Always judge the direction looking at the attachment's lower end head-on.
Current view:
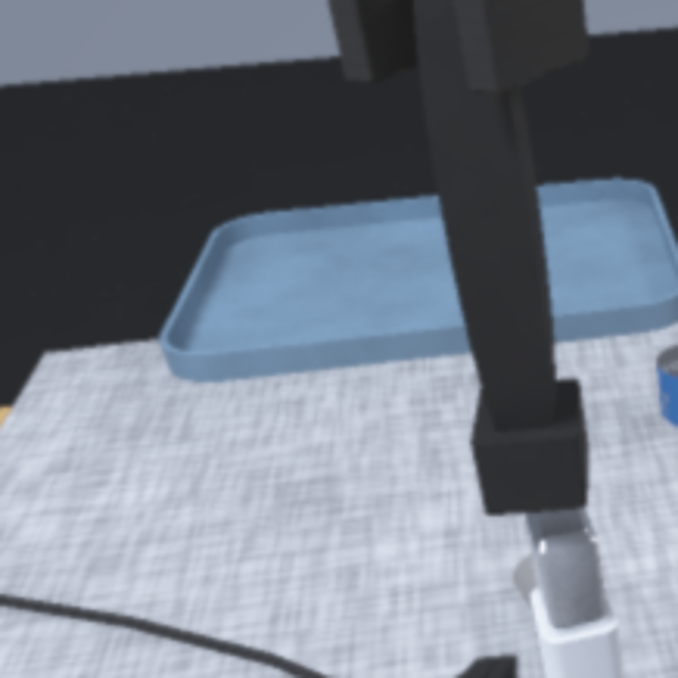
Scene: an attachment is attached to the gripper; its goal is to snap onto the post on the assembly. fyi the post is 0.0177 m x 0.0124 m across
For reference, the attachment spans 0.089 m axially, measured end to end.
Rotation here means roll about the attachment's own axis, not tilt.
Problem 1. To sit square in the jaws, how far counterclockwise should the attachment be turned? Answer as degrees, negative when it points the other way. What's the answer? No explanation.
+32
